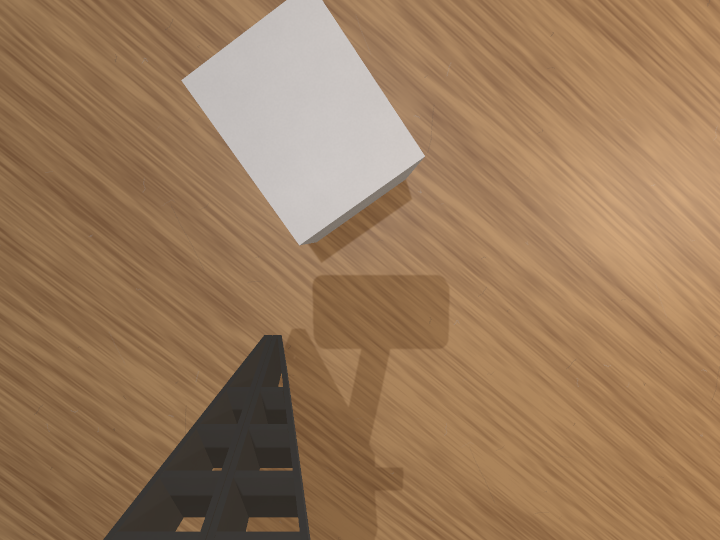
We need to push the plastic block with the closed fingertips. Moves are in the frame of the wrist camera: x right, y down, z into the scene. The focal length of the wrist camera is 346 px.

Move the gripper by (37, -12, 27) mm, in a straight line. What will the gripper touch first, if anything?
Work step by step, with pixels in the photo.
Path of the gripper's tip: (275, 351) to (364, 314)
Height above the table: 42 mm to 14 mm
Nothing is in the way.
Answer: Nothing

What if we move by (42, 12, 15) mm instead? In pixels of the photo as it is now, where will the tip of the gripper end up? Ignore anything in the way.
(376, 369)
